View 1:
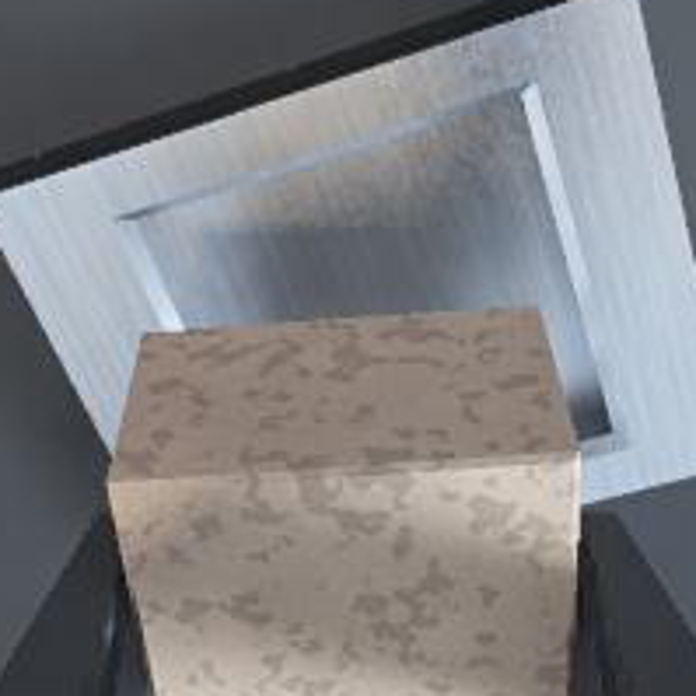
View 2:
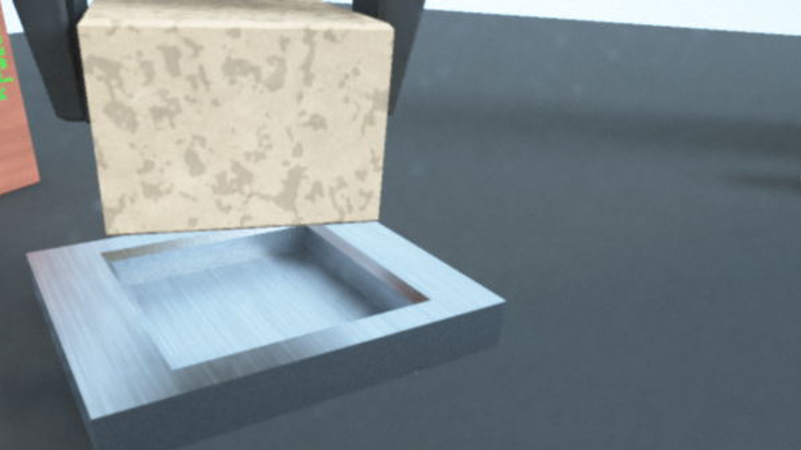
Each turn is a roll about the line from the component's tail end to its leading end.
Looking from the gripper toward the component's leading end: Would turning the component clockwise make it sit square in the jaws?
Yes

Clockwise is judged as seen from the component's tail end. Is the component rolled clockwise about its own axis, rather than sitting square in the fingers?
No
